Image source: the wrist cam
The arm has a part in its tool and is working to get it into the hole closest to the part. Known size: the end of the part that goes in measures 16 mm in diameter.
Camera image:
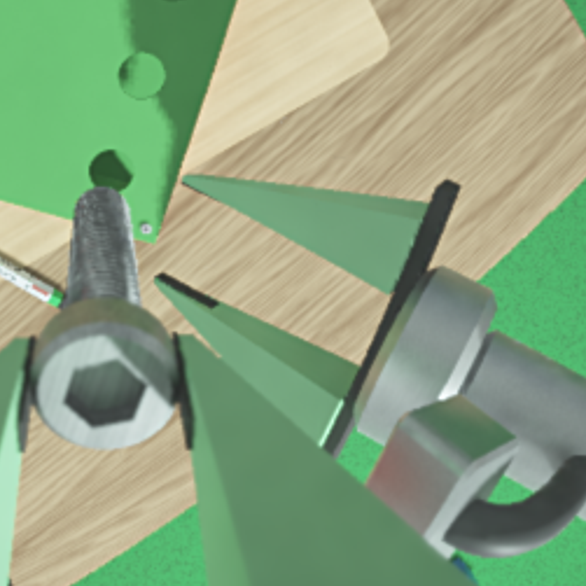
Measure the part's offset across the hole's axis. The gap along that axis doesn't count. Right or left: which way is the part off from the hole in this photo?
It's off to the left.
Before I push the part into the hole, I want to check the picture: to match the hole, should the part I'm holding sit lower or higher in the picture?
lower
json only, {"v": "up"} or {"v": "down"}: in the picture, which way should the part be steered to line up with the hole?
{"v": "down"}
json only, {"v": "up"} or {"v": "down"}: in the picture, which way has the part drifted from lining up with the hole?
{"v": "up"}
